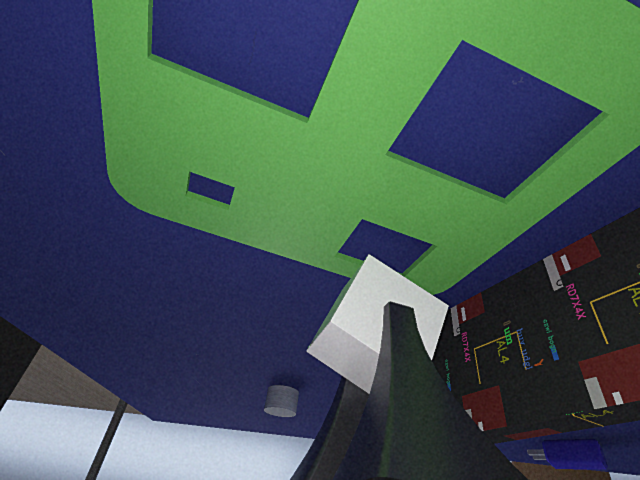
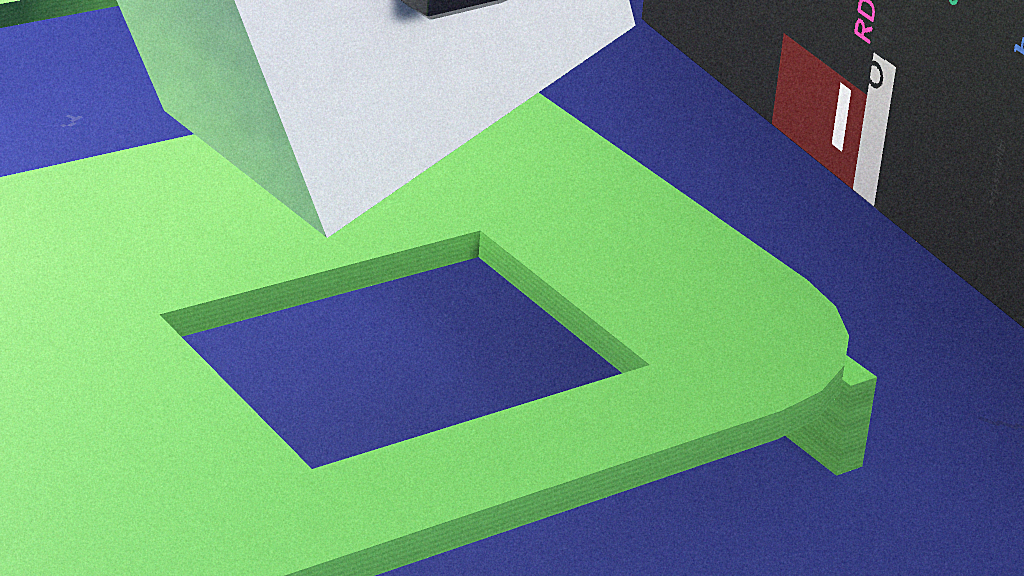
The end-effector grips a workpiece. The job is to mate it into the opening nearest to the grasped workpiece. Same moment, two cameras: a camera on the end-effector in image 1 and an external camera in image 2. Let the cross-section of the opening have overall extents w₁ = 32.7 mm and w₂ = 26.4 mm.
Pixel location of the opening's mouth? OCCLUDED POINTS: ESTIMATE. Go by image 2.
(403, 339)
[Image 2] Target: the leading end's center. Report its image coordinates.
(396, 70)
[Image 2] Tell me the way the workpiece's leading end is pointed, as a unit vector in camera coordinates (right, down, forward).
[0.23, 0.71, 0.67]
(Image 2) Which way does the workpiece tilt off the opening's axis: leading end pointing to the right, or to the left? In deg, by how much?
17 degrees right
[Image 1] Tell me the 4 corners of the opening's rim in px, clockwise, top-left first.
(362, 218), (437, 246), (402, 279), (334, 256)
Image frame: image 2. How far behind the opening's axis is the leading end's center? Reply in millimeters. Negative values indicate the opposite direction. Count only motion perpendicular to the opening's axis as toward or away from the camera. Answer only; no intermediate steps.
4.1
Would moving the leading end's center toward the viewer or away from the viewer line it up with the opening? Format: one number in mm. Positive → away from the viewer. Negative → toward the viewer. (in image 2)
-4.1
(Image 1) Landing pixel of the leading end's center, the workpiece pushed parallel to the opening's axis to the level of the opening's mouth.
(390, 246)
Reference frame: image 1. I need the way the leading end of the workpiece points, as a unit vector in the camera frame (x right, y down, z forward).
[0.45, -0.61, 0.65]
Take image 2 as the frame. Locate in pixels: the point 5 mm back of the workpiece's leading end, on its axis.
(380, 22)
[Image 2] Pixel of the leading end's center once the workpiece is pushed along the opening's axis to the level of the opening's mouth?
(385, 314)
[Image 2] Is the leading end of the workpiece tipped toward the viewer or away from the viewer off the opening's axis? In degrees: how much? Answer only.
13 degrees away
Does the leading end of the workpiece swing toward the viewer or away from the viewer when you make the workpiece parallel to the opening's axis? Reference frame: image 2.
toward
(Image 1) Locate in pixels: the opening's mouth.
(383, 251)
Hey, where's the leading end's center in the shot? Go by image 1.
(391, 296)
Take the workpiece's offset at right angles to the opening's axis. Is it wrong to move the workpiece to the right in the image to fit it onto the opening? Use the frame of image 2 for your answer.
No
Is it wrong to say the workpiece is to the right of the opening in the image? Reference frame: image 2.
Yes
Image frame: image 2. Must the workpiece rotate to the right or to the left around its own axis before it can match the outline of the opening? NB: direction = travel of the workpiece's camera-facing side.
left
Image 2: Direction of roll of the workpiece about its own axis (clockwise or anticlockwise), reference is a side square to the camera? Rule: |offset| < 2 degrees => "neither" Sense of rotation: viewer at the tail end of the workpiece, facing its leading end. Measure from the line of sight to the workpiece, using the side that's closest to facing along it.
anticlockwise
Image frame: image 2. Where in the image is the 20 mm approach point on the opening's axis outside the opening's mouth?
(413, 128)
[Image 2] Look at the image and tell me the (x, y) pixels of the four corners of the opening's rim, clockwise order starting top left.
(159, 314), (480, 230), (649, 364), (311, 469)
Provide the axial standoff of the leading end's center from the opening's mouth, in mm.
23.2
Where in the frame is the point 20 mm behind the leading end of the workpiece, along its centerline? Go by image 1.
(371, 340)
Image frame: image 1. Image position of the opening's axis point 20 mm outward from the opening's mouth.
(383, 293)
